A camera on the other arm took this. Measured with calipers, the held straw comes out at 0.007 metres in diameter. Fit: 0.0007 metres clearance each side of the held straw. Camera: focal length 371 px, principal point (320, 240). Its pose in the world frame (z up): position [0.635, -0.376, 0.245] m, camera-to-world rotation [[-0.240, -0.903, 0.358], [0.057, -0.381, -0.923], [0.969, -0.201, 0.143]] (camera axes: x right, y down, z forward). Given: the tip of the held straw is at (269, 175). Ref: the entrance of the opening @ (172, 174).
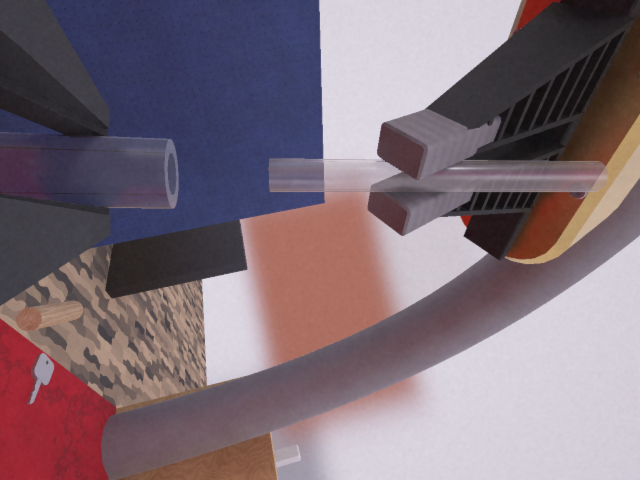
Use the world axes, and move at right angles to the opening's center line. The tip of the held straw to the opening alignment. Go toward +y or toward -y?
+y
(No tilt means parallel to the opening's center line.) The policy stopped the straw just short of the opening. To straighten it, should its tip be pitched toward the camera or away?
Its tip should be pitched toward the camera.
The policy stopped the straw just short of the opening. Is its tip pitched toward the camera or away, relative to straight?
Its tip is pitched away from the camera.
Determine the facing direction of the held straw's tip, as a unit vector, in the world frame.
[0.20, 0.02, -0.98]
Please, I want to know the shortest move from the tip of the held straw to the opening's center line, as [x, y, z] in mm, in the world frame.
[-1.3, 1.5, 0.0]
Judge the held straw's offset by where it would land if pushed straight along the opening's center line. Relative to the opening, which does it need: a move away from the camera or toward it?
toward
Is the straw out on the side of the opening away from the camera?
Yes
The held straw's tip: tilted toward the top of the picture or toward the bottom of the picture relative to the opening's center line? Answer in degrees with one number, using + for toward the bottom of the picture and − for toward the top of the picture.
1
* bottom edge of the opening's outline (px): (173, 195)
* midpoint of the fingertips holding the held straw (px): (392, 182)
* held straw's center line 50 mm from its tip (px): (495, 176)
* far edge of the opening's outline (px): (176, 174)
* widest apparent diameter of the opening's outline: 43 px
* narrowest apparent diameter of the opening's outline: 8 px
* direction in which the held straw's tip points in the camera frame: [-1.00, 0.01, -0.08]
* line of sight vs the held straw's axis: 87°
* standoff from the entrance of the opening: 19.2 mm
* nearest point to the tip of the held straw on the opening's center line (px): (270, 176)
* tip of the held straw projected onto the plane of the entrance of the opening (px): (174, 172)
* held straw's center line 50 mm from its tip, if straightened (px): (481, 180)
